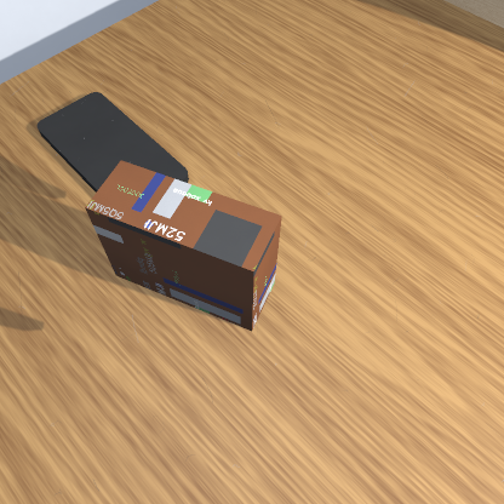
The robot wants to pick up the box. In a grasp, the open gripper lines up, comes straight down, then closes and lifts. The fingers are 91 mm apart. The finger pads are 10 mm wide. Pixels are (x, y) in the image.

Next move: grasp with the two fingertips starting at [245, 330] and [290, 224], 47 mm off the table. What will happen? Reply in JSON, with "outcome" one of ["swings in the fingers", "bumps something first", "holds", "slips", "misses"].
{"outcome": "holds"}
